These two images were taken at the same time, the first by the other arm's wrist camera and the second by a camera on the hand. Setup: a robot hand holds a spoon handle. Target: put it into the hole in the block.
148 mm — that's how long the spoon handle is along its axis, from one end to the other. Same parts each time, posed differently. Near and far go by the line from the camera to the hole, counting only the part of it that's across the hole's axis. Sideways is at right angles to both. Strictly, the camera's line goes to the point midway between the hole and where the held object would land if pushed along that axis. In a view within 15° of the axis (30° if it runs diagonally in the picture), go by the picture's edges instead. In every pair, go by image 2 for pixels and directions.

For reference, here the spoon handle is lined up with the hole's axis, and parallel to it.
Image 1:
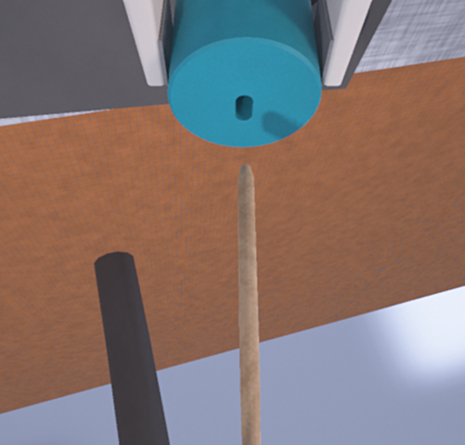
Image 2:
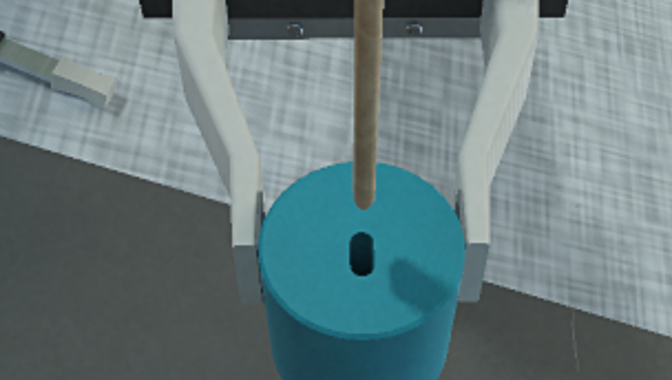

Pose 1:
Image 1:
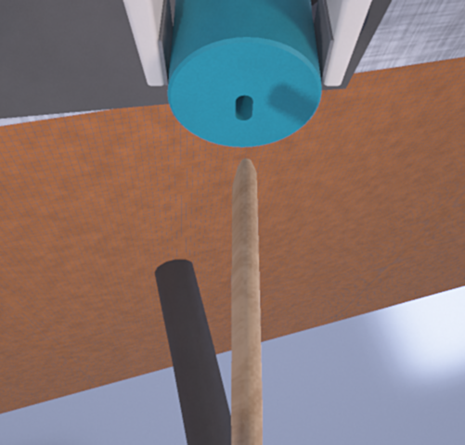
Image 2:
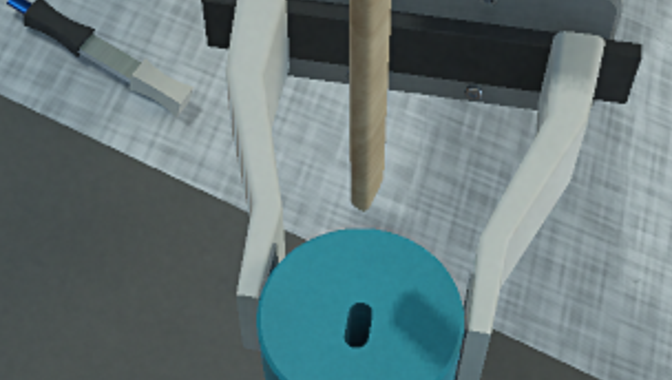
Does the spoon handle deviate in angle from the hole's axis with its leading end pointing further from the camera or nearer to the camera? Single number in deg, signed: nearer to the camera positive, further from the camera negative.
0.3
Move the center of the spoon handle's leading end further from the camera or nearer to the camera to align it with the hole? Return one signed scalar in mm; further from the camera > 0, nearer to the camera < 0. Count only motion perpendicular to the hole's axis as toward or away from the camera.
-12
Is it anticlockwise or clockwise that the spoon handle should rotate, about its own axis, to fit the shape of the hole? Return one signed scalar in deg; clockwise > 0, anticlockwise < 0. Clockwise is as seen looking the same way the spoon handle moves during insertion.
-14.9
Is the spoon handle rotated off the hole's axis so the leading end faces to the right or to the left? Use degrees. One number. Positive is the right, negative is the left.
0.4
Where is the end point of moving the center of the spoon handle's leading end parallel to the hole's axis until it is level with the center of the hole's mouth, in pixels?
[364, 272]
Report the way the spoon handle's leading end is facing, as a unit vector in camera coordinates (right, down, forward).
[0.00, 0.52, 0.85]
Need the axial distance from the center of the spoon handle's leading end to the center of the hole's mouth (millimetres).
29

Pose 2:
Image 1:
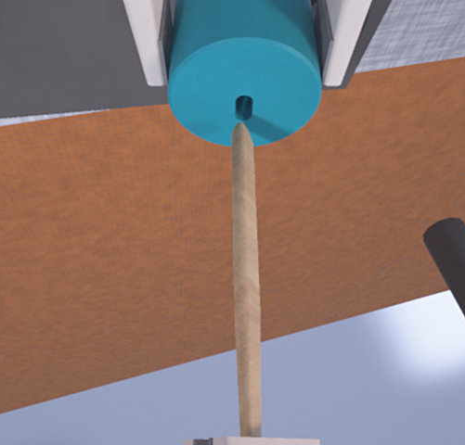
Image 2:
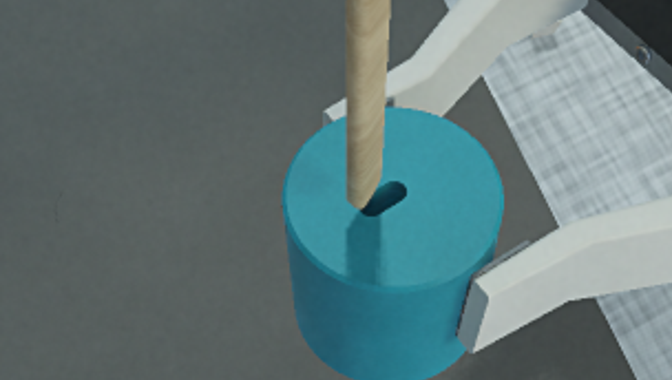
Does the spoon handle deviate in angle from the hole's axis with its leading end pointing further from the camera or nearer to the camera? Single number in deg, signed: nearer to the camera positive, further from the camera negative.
0.0
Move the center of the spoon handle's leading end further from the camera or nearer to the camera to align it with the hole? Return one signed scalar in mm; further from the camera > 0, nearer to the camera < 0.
2
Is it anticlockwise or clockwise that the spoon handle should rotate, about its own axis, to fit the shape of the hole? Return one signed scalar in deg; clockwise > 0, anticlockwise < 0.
25.3
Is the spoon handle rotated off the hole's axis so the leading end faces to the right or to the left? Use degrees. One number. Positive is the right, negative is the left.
-0.7
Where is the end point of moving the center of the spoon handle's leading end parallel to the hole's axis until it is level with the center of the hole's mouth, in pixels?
[363, 208]
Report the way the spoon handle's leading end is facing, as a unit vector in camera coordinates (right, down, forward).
[-0.01, 0.52, 0.86]
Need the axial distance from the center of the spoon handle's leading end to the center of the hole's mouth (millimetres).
4

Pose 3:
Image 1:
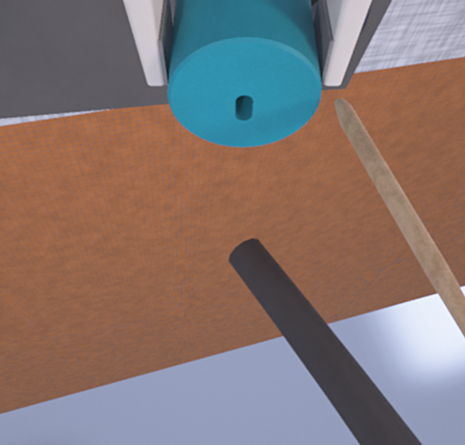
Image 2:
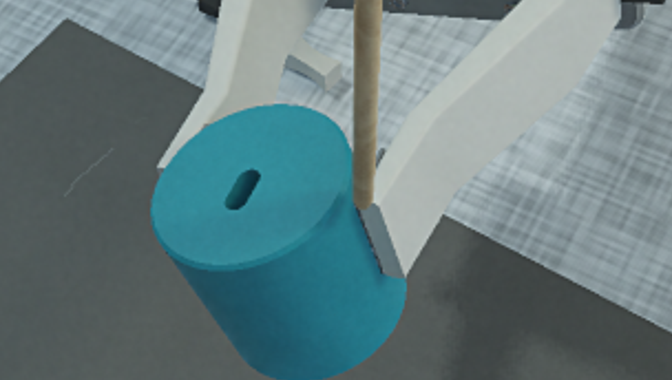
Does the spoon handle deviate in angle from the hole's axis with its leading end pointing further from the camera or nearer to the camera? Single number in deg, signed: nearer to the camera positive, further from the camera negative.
-13.3
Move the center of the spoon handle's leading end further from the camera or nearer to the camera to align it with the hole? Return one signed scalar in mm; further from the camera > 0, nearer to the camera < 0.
18
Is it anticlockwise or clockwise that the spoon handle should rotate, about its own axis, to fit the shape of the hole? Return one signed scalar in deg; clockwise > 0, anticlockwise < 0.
19.5
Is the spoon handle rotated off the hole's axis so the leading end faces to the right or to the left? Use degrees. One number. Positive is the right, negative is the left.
-12.8
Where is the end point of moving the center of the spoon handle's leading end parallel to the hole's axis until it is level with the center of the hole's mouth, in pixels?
[364, 199]
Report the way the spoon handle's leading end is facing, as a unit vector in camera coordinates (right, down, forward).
[-0.01, 0.52, 0.86]
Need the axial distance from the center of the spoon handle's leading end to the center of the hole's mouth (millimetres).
1
